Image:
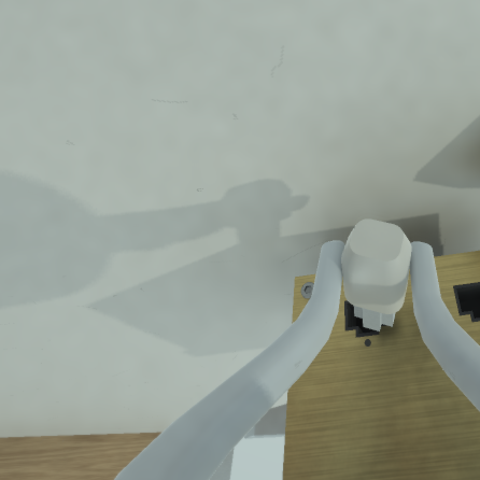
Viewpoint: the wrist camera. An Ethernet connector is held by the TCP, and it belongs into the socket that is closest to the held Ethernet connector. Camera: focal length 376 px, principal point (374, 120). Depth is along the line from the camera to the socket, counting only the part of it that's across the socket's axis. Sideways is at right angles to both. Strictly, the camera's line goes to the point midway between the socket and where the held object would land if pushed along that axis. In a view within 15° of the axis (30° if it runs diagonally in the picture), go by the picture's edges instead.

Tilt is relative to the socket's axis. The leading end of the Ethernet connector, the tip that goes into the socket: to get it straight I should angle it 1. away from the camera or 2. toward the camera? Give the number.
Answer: 1
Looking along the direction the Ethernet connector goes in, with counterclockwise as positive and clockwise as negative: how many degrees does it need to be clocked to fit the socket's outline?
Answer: 19°
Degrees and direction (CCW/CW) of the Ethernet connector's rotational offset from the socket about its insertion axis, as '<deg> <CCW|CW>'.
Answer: 19 CW
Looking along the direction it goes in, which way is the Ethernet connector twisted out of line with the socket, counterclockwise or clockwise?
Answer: It's twisted 19° clockwise out of line.
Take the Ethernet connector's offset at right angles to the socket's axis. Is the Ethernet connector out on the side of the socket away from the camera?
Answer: No
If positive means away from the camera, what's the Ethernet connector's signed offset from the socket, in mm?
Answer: -3.5 mm
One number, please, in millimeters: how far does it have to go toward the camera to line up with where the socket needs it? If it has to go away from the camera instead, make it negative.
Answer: -3.5 mm
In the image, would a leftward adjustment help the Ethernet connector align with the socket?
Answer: Yes
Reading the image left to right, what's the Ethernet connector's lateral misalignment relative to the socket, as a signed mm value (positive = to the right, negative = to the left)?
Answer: +2.9 mm
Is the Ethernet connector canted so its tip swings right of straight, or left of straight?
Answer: Left
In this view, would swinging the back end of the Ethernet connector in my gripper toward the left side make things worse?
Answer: No
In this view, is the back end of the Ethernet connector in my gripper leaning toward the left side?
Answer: No
